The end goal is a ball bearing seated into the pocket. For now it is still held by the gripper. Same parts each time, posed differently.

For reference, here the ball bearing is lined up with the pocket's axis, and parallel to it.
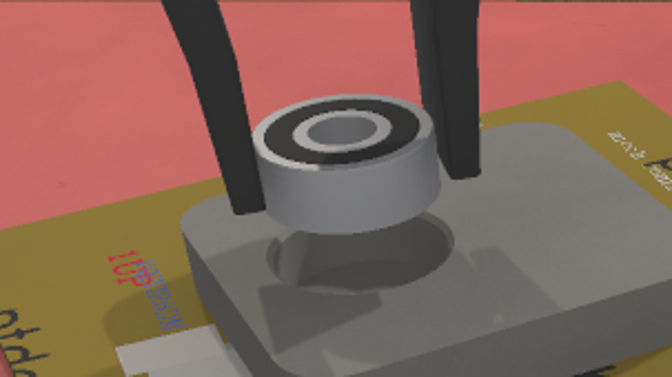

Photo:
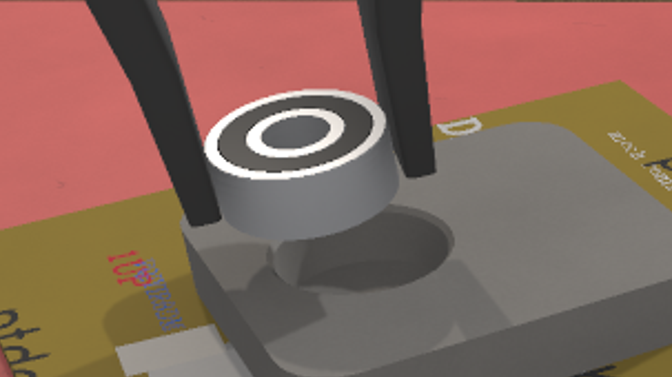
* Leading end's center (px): (310, 191)

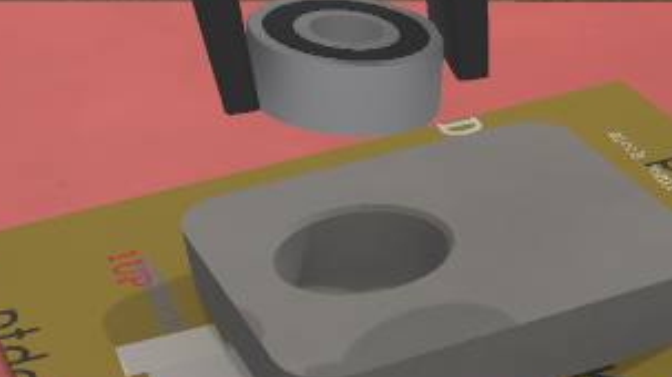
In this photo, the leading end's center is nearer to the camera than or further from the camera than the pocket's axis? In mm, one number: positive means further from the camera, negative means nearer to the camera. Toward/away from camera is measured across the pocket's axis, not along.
-5.3
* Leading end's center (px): (345, 96)

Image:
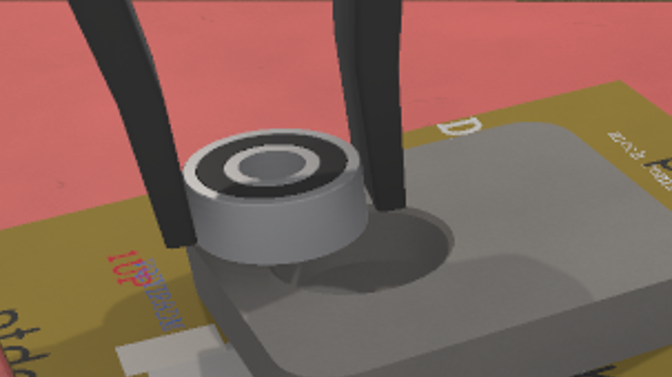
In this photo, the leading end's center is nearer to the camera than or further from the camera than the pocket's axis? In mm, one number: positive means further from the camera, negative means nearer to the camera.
+9.2
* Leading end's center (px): (281, 223)

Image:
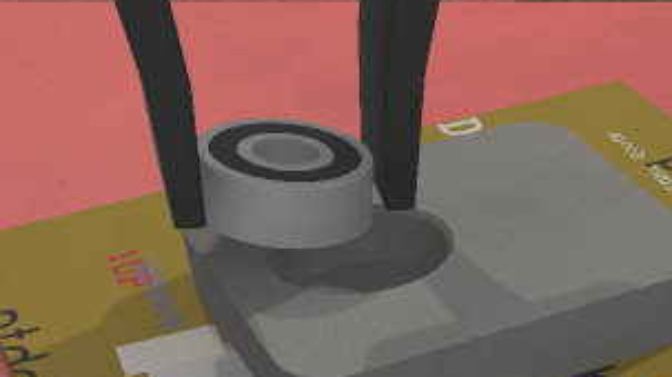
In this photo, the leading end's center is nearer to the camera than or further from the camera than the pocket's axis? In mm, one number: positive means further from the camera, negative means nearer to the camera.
+10.5
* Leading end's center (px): (284, 210)

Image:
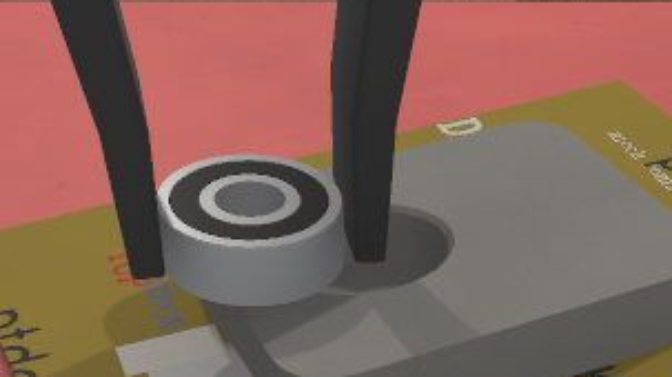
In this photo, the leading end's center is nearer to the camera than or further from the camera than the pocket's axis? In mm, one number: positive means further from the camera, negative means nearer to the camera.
-3.0
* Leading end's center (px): (254, 256)

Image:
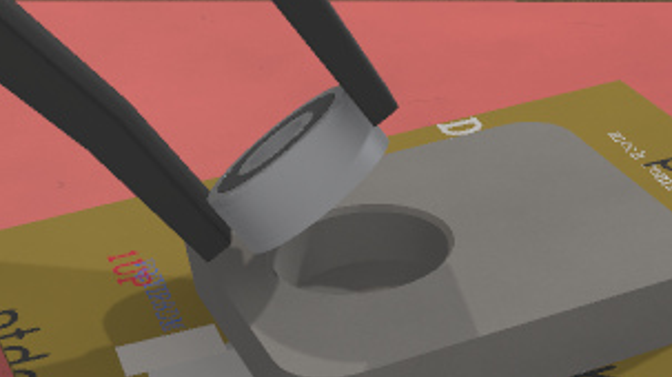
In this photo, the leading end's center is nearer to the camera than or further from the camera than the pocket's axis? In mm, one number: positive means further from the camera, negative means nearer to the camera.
+1.9
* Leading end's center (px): (319, 194)

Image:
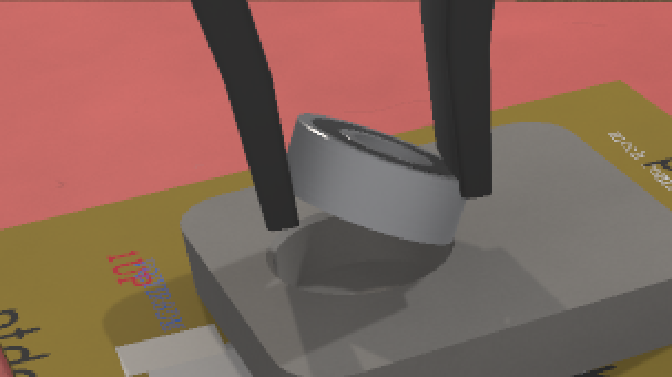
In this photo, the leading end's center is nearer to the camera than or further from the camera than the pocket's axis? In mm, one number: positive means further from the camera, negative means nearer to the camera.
-4.0
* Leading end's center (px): (367, 209)
